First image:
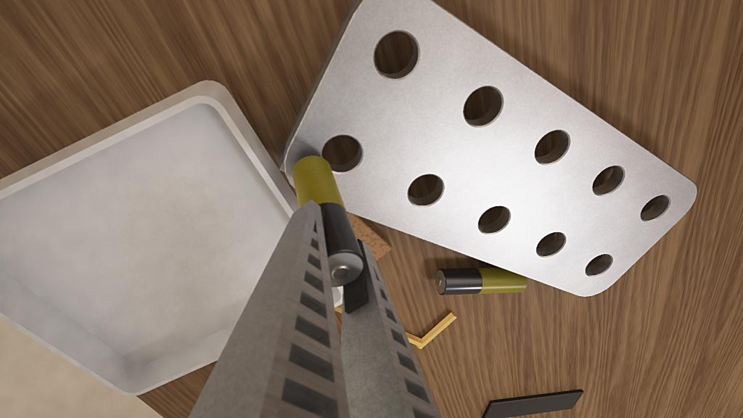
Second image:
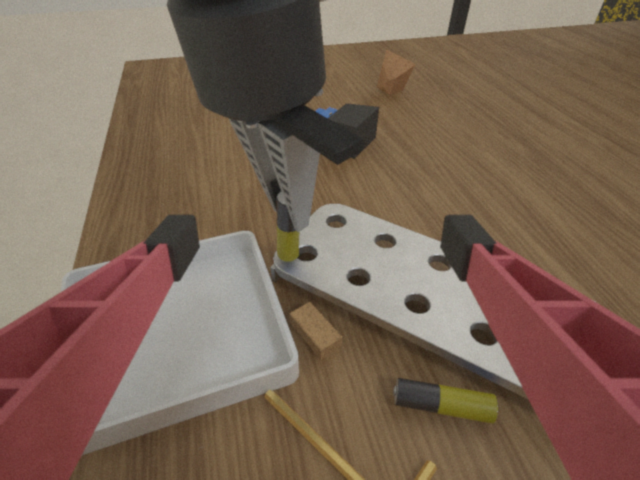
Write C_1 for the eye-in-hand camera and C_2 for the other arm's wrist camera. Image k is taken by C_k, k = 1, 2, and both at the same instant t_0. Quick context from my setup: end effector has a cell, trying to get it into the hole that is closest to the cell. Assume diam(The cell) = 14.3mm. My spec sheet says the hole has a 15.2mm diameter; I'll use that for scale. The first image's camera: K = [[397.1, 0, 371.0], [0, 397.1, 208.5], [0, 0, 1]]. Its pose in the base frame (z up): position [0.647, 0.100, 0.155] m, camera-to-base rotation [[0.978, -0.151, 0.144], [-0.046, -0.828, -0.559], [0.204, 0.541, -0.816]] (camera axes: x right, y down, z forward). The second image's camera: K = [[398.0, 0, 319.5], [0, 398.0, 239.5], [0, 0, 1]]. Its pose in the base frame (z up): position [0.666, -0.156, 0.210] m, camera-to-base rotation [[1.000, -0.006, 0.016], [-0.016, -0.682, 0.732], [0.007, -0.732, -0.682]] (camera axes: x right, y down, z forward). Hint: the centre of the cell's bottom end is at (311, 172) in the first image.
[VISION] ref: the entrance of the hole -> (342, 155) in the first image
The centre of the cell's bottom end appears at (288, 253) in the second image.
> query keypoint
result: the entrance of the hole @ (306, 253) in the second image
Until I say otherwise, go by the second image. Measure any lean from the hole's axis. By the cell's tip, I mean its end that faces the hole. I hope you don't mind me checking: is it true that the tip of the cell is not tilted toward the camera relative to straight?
Yes
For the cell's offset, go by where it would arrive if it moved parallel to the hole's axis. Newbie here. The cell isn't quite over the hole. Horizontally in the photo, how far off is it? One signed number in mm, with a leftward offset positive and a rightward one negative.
+12.3 mm
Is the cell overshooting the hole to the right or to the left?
left
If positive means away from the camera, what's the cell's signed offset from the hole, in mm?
-2.9 mm
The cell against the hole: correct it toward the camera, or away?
away
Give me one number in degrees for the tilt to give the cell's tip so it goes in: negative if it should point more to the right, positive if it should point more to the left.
-3°
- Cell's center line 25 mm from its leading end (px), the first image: (323, 213)
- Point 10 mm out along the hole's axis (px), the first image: (346, 167)
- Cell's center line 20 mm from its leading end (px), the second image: (288, 233)
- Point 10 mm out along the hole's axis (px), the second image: (306, 242)
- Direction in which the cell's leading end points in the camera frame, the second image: [-0.07, 0.66, 0.74]
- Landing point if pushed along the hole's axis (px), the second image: (288, 256)
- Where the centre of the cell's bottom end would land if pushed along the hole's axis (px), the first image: (310, 168)
